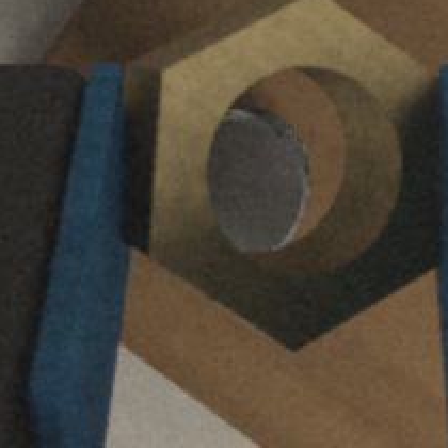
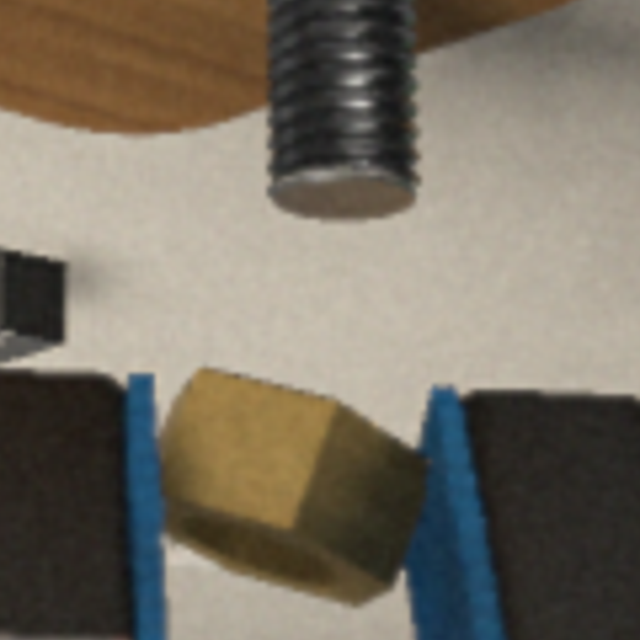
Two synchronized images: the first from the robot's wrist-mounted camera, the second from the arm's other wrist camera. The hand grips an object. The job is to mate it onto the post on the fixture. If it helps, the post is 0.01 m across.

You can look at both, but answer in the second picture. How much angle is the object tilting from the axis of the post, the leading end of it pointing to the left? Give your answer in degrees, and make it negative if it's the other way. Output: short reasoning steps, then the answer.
Leading end at (303, 428)
10 mm back along its center line: (250, 574)
If it were straight, that would be at (302, 585)
The difference has a component of 52.2 px to the left
At about 16.03 px/mm, that's 52.2 / 16.03 = 3.3 mm
Its tail end leans asin(3.3 / 10) = 19° that way, so its leading end points to the right
=> -19
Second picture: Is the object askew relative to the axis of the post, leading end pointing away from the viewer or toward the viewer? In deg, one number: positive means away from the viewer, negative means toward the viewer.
5
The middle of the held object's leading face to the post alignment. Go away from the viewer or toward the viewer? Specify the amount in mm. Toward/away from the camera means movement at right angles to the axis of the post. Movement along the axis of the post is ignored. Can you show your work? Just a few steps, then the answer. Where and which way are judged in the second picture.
Leading end at (303, 428), post at (343, 200)
Gap along the axis ≈ 14.2 mm
Pushed straight on, it lands at (304, 213)
Its miss has a component of 12.6 px away from the viewer
Scale that way ≈ 4.61 px/mm
Offset = 12.6 / 4.61 = 2.7 mm
=> 2.7 mm toward
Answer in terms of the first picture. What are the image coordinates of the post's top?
(231, 191)
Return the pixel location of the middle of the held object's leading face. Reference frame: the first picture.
(256, 155)
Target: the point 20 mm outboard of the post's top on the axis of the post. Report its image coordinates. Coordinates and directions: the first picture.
(213, 222)
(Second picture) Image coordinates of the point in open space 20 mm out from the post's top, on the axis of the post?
(343, 512)
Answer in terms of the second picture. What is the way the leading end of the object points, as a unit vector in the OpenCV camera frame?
[0.36, -0.91, 0.18]
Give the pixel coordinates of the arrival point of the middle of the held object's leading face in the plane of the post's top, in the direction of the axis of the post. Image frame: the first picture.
(264, 141)
